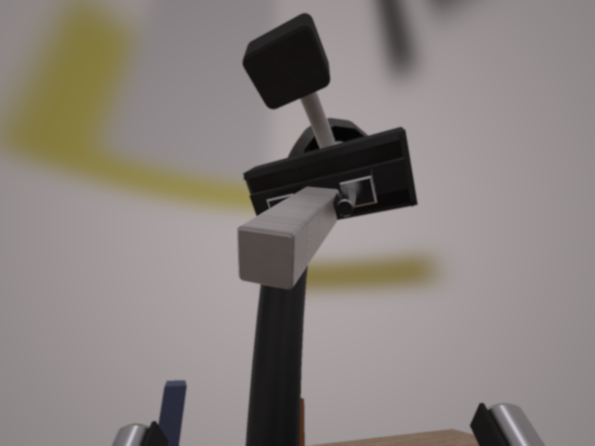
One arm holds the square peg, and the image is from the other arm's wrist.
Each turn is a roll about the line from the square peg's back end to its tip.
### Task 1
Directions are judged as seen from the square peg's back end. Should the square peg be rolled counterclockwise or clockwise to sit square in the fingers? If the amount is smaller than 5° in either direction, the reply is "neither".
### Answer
Clockwise

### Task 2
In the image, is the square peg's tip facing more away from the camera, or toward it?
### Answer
Toward

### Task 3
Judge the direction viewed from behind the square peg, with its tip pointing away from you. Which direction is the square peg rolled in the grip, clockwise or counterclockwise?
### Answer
Counterclockwise
